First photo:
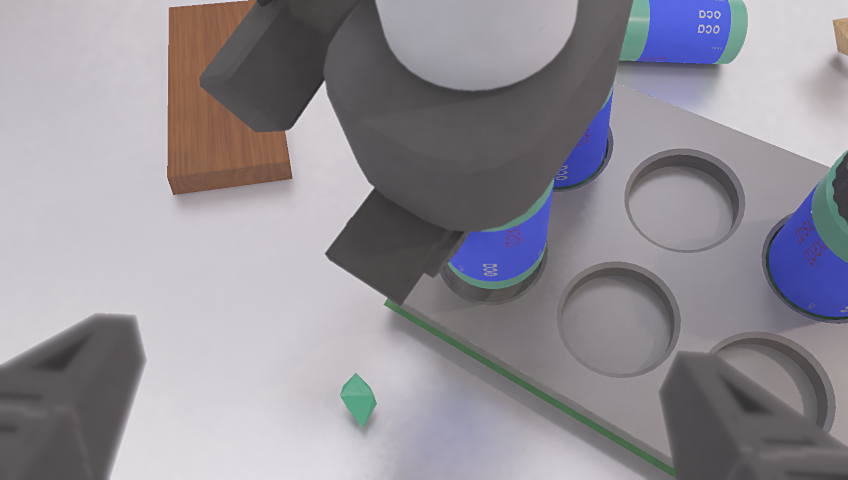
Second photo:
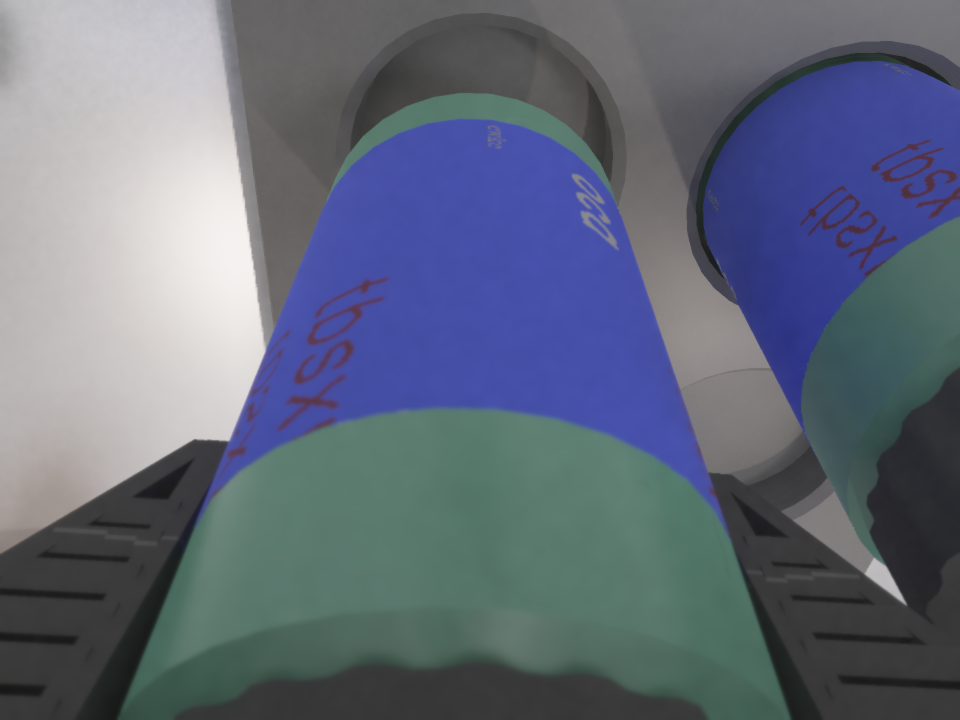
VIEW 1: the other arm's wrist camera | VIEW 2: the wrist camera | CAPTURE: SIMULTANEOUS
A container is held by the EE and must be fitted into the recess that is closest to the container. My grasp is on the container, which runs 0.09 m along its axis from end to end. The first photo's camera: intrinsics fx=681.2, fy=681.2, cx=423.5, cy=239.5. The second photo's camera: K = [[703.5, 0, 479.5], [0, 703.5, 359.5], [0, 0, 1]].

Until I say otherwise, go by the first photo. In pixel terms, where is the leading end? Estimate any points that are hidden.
(493, 240)

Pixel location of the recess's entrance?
(491, 251)

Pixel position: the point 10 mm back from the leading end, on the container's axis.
(492, 231)

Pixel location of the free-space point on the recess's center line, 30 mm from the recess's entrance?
(483, 225)

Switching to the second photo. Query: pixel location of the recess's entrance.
(480, 172)

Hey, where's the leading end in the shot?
(472, 233)

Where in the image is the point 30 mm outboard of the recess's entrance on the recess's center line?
(470, 252)

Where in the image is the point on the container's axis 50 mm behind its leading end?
(465, 487)

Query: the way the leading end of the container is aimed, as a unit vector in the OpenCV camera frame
[0.00, -0.62, 0.79]

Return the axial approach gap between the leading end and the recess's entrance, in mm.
17.5 mm

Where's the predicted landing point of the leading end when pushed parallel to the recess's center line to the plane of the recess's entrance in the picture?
(477, 189)

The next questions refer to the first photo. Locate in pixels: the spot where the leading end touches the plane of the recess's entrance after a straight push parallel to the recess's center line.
(496, 255)

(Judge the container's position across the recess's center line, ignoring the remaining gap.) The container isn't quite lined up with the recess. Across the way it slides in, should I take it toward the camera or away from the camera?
away

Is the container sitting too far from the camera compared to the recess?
No

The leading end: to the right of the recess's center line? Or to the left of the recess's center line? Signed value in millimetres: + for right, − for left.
2.0

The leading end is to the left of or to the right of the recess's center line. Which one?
Right

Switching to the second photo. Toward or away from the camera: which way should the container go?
Toward the camera

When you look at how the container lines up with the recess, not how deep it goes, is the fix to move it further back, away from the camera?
No

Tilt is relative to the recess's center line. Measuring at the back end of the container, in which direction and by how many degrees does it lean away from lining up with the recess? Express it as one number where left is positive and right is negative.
-2°

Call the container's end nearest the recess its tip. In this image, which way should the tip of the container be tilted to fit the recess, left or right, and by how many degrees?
Right, 2 degrees
